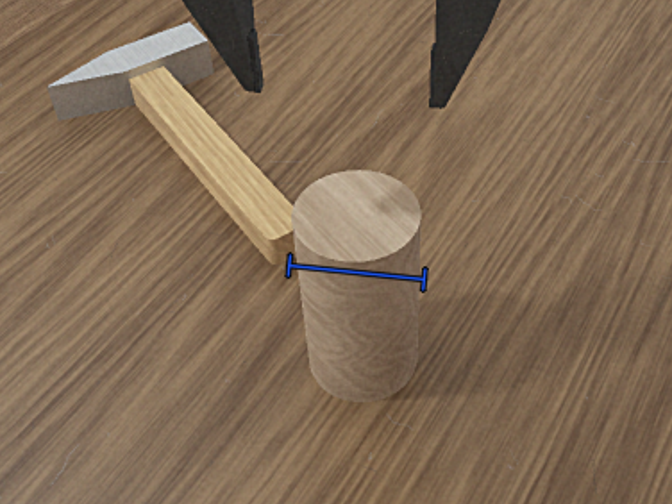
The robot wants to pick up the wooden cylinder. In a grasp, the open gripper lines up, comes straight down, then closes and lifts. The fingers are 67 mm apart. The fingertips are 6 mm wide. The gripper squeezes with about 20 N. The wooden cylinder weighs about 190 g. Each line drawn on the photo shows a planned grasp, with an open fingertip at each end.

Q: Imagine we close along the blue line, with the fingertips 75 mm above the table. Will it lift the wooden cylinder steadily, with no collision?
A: Yes
